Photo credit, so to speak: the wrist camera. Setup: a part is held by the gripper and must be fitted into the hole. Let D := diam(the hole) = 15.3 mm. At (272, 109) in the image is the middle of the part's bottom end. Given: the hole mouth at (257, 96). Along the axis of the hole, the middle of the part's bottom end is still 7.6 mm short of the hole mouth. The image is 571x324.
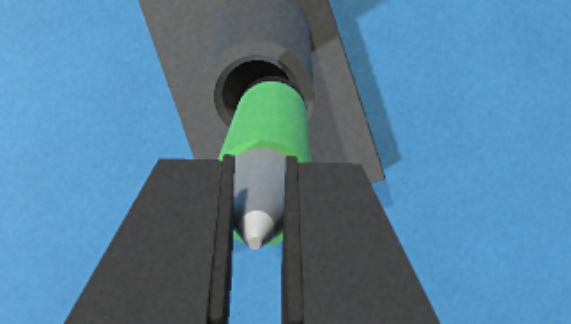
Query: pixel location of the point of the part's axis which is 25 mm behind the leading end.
(269, 131)
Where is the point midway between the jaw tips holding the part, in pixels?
(258, 213)
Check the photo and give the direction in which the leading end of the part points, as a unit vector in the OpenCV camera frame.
[0.01, 0.05, 1.00]
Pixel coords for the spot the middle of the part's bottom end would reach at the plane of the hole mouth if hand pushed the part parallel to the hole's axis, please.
(272, 96)
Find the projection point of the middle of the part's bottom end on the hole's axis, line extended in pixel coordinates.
(256, 109)
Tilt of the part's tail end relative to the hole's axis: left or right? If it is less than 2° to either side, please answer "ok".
ok
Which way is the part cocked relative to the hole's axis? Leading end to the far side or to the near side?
far side
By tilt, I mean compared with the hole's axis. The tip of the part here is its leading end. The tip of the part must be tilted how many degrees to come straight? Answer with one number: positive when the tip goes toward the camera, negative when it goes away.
+12°
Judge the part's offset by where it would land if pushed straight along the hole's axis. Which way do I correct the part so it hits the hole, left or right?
left
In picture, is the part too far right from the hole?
Yes
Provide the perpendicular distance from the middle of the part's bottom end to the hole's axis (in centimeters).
0.34
